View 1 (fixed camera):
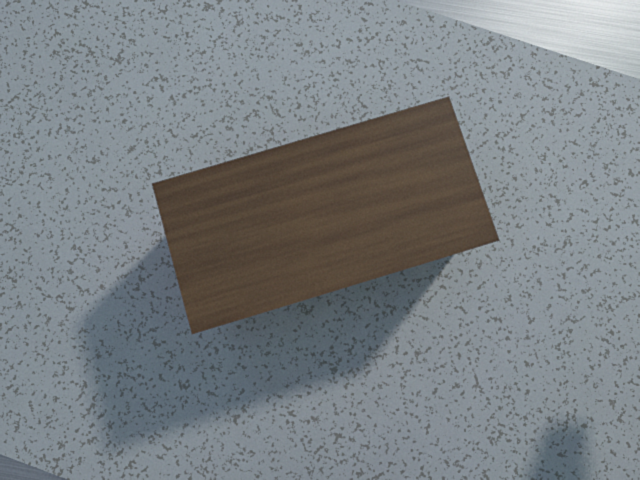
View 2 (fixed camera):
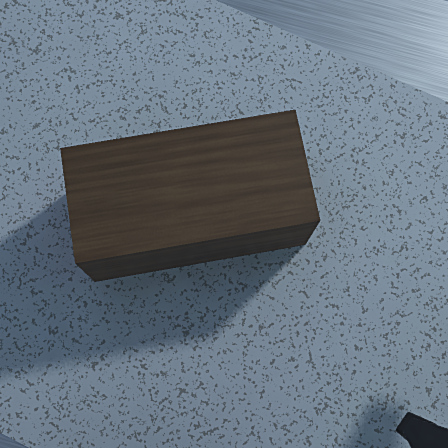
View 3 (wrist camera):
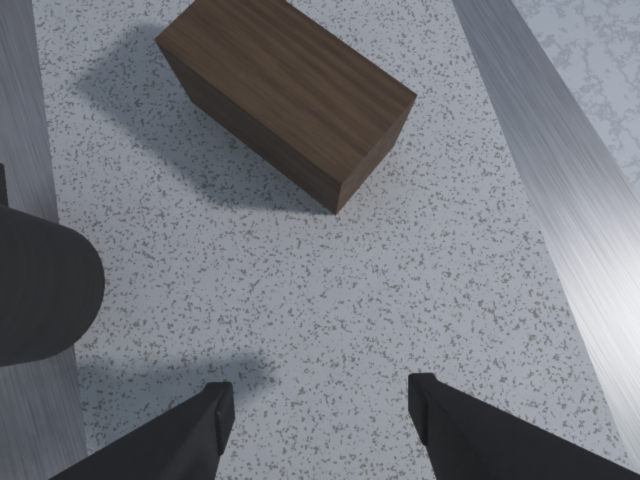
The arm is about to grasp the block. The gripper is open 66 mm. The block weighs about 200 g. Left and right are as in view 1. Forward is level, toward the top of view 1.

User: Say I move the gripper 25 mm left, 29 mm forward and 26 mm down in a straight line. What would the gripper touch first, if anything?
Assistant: Nothing
